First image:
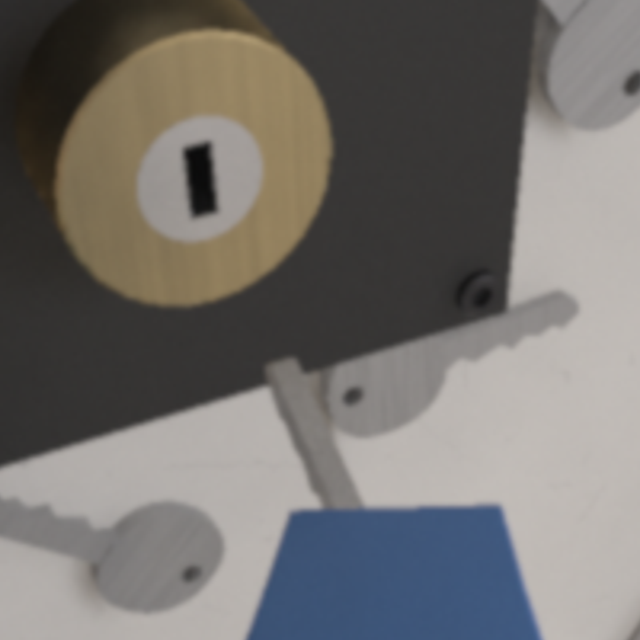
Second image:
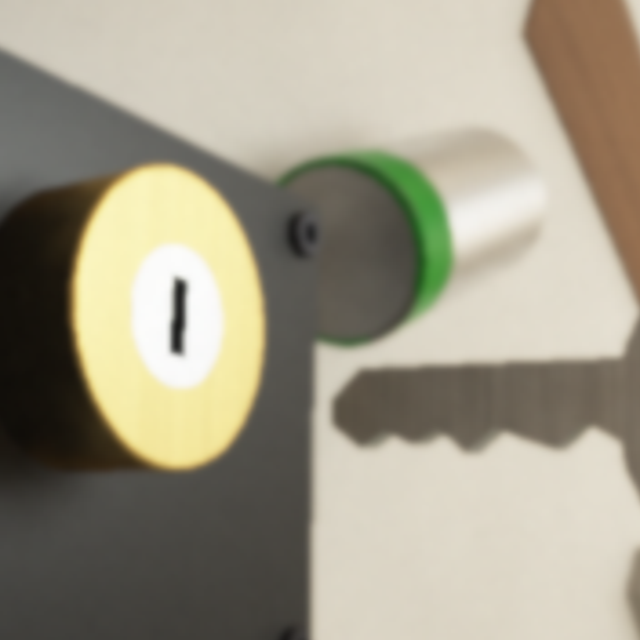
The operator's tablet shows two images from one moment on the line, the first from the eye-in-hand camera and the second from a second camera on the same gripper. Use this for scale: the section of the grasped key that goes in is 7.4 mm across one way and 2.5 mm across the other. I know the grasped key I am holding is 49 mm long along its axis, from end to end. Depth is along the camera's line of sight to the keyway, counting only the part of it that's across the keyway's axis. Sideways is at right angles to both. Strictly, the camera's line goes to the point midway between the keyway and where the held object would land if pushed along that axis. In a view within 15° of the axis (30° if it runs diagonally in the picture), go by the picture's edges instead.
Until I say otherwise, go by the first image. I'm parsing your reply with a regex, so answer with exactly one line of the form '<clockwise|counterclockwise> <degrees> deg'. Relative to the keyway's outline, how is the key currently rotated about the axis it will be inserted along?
counterclockwise 5 deg
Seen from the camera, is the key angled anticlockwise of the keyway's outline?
Yes
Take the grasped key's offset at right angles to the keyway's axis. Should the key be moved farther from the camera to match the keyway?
No
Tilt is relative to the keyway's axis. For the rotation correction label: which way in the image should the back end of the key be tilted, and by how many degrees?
Right, 7°
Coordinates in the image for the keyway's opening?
(200, 180)
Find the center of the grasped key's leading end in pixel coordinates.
(278, 370)
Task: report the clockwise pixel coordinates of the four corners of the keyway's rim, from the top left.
(181, 147), (211, 139), (218, 212), (190, 219)
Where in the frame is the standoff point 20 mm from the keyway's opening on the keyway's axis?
(281, 290)
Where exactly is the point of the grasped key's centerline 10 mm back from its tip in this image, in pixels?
(309, 438)
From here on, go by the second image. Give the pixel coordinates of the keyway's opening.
(178, 316)
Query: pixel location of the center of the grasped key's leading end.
(340, 412)
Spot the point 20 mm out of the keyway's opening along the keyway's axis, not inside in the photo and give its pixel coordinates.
(359, 295)
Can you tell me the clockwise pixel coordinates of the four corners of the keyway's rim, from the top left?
(170, 271), (190, 278), (186, 360), (166, 355)
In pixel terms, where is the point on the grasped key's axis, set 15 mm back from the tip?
(491, 409)
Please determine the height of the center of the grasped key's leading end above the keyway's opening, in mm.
18.5
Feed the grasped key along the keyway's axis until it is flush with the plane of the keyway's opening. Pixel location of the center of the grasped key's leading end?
(172, 422)
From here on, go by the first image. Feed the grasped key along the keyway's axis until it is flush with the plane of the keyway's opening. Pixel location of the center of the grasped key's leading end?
(207, 268)
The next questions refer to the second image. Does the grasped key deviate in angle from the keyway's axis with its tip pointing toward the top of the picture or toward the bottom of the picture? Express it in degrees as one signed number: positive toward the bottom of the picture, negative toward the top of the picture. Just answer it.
-1
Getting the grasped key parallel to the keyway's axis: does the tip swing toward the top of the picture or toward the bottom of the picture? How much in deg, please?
1° down
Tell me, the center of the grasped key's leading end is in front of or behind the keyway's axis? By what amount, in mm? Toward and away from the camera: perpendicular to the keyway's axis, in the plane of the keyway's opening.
2.3 mm in front
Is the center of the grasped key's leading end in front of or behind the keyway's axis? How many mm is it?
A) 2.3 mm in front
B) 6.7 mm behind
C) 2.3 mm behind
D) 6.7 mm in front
A
